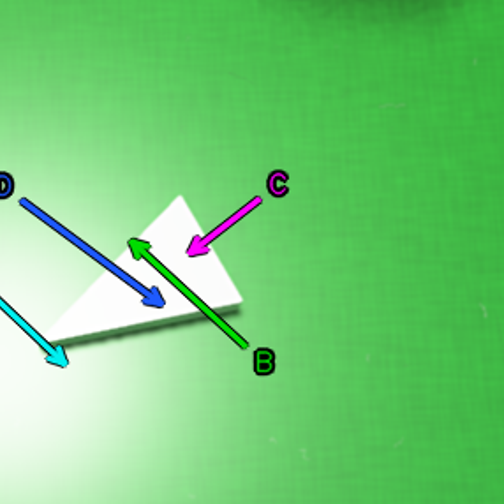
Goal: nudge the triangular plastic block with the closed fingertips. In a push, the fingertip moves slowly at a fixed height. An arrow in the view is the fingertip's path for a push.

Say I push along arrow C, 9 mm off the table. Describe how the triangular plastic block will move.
It slides along with almost no turn.
